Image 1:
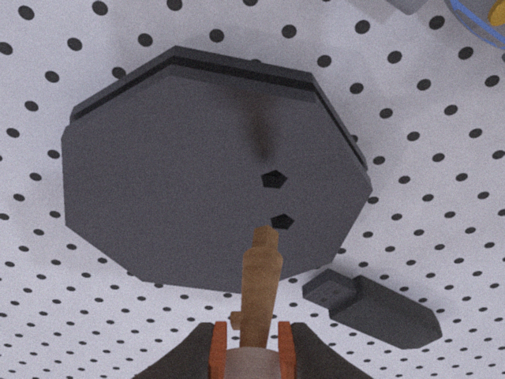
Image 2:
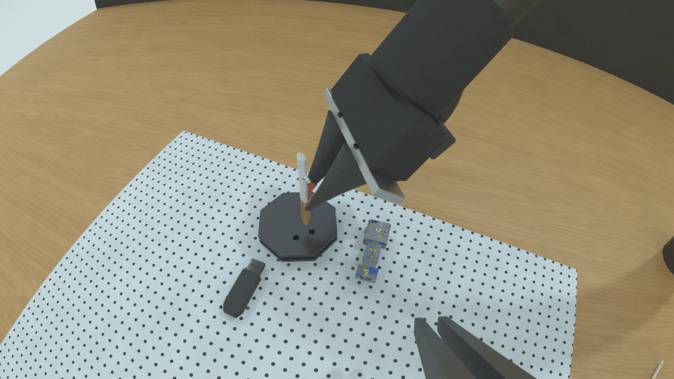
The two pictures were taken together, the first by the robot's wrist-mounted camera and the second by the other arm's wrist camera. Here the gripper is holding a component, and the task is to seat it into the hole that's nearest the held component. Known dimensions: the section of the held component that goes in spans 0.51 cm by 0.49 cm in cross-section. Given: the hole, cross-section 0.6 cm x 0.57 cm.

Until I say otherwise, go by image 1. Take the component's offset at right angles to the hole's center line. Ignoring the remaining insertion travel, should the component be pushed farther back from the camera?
No.
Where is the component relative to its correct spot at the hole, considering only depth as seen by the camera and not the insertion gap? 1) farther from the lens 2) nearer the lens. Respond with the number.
1
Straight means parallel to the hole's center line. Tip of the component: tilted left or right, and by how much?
Right by 6°
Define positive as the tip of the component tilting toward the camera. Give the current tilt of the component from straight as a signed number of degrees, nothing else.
-2
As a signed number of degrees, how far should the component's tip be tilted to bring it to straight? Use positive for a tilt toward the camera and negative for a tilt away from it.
+2°
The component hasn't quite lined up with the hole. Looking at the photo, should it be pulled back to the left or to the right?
It should be pulled back to the right.
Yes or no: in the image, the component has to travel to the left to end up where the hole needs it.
No
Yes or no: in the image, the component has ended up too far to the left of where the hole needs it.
Yes
